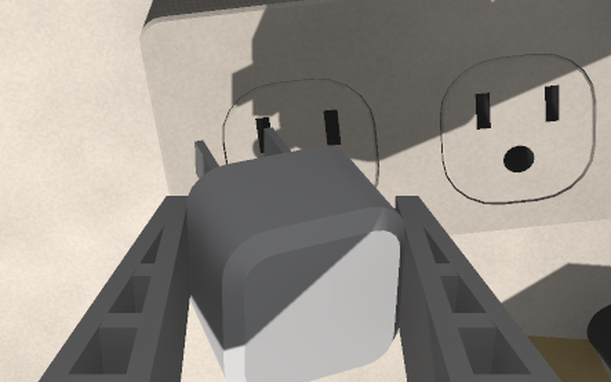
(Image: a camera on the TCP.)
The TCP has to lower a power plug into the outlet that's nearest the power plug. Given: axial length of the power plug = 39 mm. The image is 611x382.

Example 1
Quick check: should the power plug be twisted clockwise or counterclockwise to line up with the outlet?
counterclockwise
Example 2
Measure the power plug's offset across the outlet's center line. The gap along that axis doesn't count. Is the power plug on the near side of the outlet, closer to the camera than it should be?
Yes
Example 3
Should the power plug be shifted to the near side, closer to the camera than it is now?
No
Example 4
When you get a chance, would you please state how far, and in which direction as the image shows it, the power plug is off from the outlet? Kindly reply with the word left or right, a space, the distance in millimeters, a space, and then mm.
left 12 mm
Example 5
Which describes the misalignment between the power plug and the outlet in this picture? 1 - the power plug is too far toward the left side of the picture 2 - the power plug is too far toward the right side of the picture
1
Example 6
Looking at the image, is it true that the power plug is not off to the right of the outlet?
Yes
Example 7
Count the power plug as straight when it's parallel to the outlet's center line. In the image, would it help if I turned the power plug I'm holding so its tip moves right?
Yes
